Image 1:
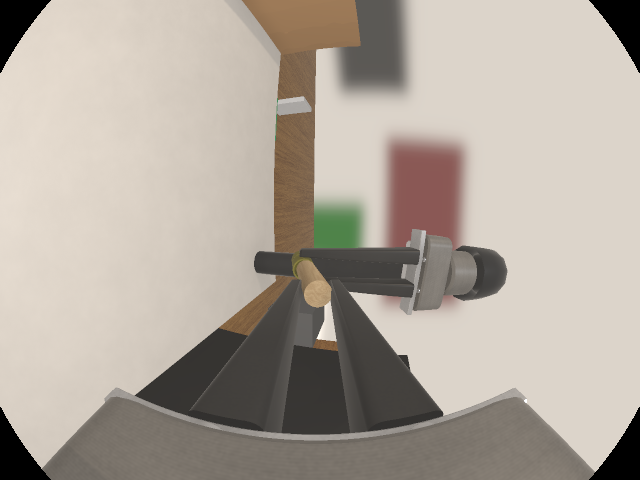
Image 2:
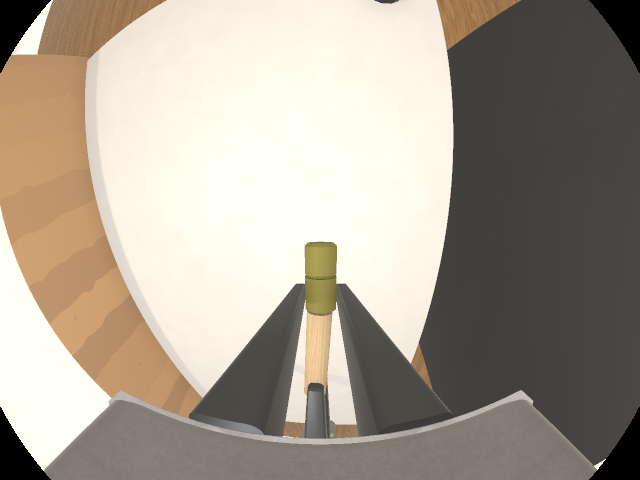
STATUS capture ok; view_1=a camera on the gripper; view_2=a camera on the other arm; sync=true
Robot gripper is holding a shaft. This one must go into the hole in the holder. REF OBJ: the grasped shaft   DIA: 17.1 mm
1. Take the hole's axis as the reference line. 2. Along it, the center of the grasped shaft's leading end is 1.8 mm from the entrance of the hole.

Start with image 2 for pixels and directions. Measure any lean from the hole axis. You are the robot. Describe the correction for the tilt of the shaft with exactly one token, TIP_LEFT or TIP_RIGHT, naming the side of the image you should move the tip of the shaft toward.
TIP_LEFT
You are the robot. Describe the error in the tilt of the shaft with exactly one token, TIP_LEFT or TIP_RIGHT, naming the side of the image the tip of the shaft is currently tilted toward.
TIP_RIGHT
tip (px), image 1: [305, 269]
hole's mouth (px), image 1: [304, 269]
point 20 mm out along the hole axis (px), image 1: [305, 275]
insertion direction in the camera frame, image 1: [-0.15, -0.13, 0.98]
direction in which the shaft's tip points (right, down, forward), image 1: [-0.16, -0.07, 0.98]
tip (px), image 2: [319, 311]
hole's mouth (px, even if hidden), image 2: [320, 307]
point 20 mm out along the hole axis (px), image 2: [320, 333]
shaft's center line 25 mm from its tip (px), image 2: [317, 343]
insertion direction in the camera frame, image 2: [0.00, -1.00, -0.06]
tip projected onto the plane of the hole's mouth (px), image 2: [319, 308]
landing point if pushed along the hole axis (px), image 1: [305, 269]
